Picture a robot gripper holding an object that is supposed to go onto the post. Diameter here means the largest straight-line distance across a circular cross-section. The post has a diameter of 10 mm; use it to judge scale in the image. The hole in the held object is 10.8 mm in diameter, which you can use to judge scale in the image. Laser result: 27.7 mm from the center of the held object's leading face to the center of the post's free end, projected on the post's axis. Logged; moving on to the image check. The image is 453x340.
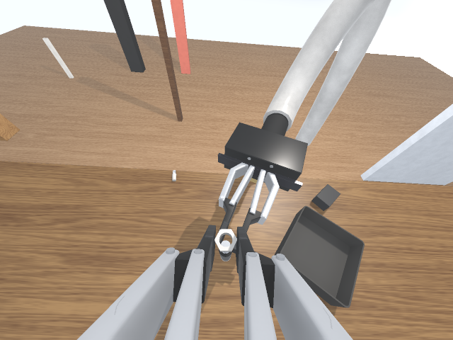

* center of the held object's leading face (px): (225, 241)
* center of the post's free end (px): (225, 245)
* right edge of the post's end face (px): (230, 245)
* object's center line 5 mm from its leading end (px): (225, 240)
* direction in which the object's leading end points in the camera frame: [0.00, 0.53, 0.85]
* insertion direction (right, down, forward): [0.00, 0.53, 0.85]
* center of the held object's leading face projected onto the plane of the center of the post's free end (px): (225, 245)
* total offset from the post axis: 0.3 mm
